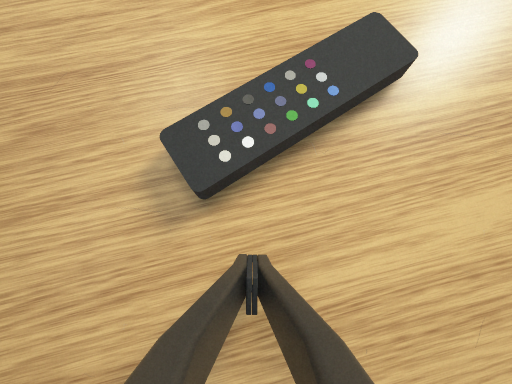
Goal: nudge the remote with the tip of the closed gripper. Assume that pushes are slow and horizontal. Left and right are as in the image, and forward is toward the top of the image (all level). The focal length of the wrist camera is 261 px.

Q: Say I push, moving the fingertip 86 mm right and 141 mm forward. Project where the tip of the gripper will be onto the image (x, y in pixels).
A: [374, 61]

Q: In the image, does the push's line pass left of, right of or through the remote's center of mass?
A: Right of it

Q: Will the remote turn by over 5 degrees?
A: Yes.

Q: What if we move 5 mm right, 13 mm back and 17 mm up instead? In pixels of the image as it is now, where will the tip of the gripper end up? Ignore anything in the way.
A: [262, 298]
